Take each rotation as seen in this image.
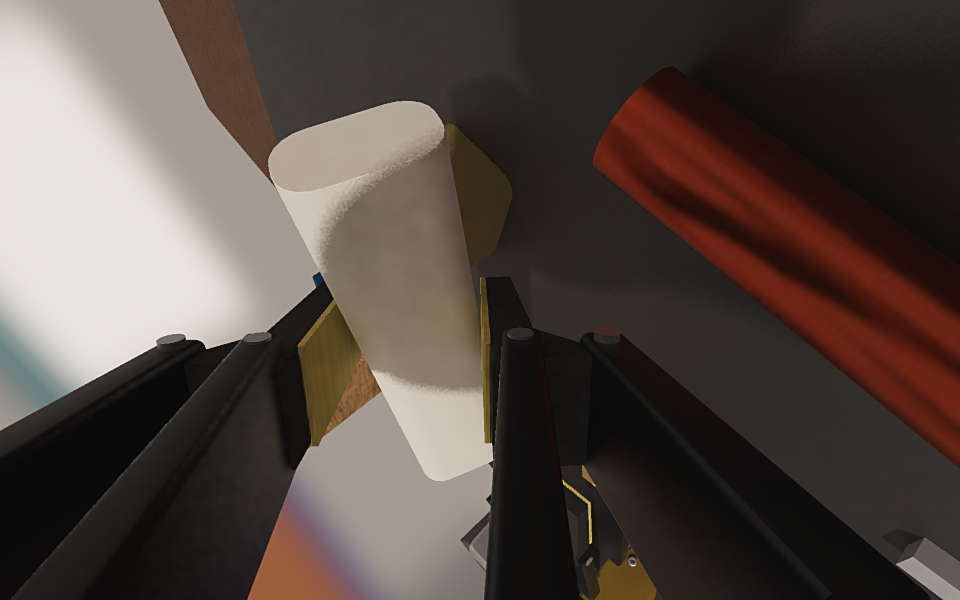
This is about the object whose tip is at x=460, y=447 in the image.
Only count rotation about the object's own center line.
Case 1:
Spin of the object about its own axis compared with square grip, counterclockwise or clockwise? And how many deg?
counterclockwise, 20°
